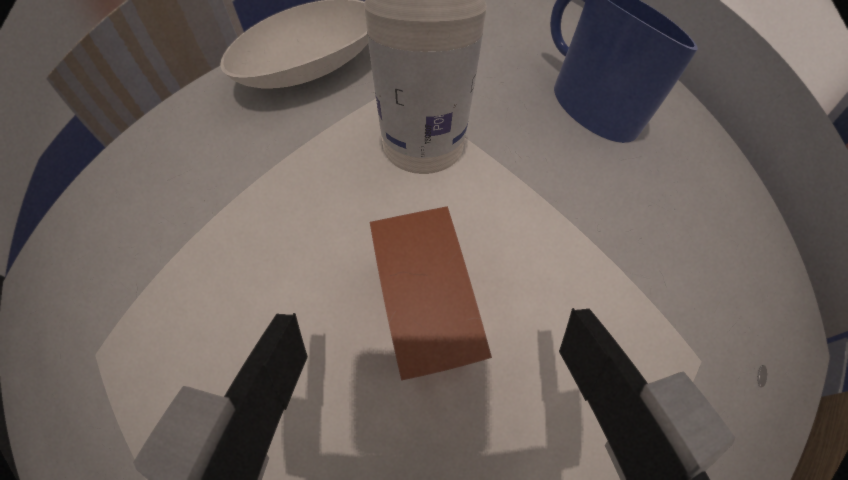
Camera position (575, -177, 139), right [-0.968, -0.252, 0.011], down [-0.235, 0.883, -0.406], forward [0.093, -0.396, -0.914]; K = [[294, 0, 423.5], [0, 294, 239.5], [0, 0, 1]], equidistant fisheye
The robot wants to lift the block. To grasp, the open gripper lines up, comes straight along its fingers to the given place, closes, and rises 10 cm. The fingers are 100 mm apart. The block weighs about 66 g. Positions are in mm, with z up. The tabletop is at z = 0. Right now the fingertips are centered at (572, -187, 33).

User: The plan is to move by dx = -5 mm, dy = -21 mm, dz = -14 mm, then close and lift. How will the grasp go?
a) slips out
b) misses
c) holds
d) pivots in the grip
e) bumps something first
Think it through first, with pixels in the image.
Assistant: Open fingertips: (341, 296) and (567, 291)
Their height above the table: 20 mm
Way in: clear.
The fingers overlap it by 39 mm from their tips.
Width at the pads: 32 mm
Once gripped, the pads press on it head-on.
Weight: about 66 g
Center of mass: (425, 299)
The pads can hold that.
Answer: c
